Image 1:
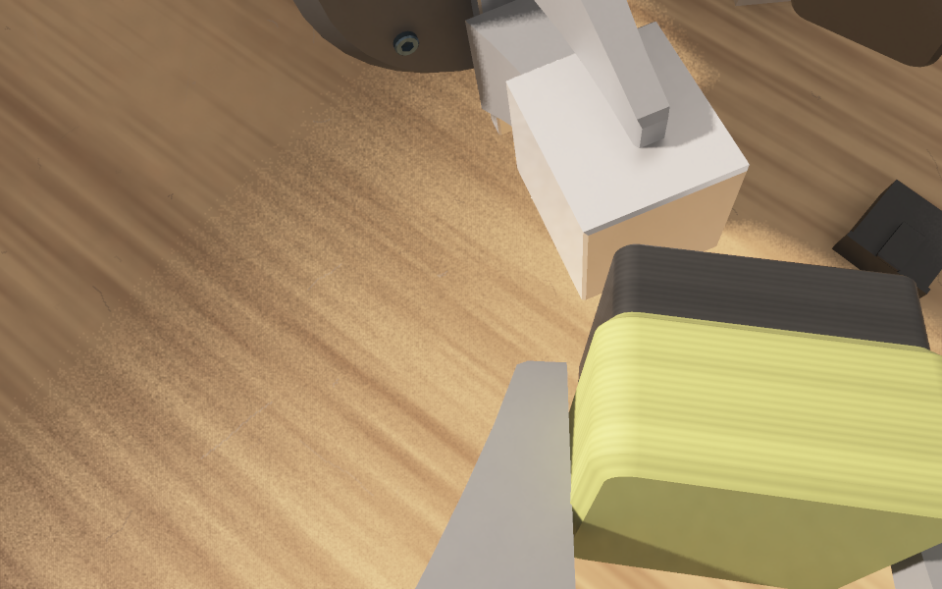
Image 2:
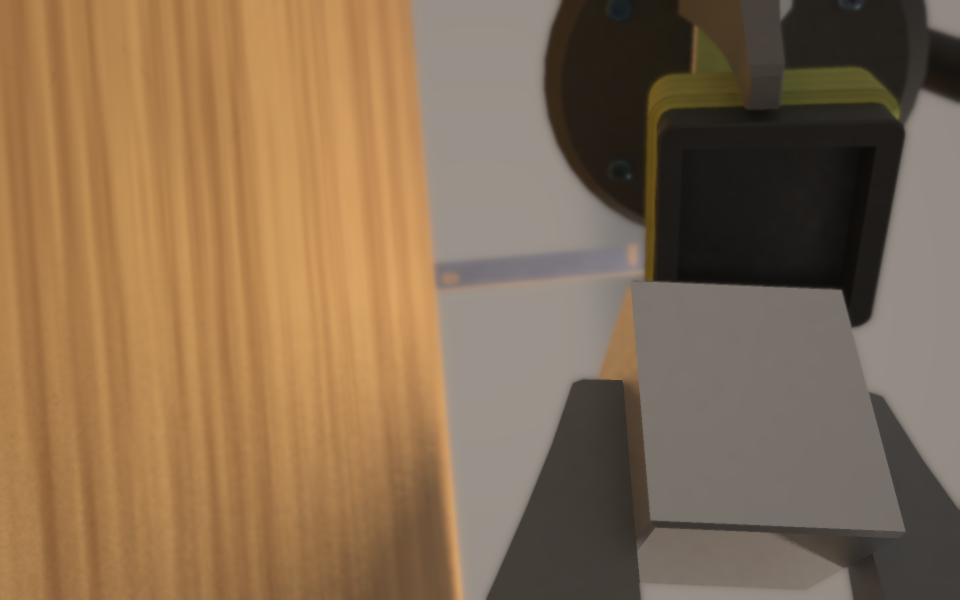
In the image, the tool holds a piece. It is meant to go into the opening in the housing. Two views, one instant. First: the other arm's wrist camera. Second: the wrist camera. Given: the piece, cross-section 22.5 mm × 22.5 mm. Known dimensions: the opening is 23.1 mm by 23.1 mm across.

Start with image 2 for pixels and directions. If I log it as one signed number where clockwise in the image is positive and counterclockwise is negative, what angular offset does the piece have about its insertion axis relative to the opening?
9.7°

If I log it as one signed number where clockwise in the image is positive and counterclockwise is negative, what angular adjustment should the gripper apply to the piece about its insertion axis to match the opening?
-9.7°

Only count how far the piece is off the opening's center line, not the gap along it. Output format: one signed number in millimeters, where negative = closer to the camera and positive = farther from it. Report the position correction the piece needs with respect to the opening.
-3

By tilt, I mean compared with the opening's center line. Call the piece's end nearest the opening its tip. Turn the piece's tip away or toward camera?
away

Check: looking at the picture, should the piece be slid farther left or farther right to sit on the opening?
Farther right

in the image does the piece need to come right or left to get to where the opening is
right

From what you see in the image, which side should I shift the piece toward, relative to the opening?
The right
